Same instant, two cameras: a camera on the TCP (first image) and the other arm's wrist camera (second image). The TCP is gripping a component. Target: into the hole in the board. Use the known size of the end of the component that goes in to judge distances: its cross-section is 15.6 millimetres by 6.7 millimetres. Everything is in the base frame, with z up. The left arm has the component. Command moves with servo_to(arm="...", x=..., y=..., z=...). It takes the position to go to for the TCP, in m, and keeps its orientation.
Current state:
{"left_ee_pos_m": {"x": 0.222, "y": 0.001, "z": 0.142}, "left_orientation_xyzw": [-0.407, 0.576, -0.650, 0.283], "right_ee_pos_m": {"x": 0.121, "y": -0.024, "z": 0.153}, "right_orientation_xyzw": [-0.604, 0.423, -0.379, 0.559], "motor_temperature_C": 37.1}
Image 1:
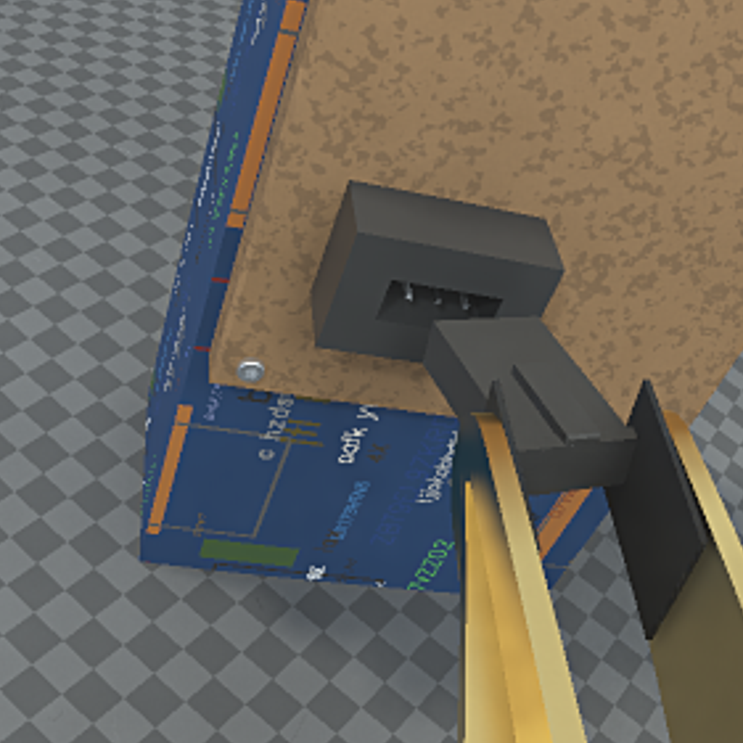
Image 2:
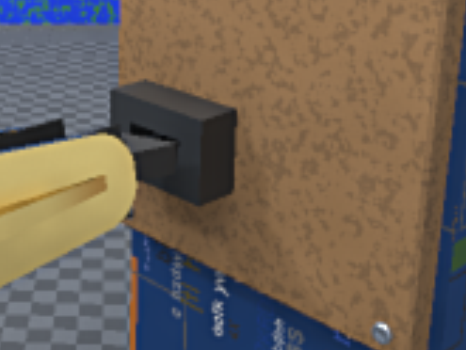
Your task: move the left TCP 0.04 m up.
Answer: servo_to(arm="left", x=0.222, y=0.001, z=0.182)
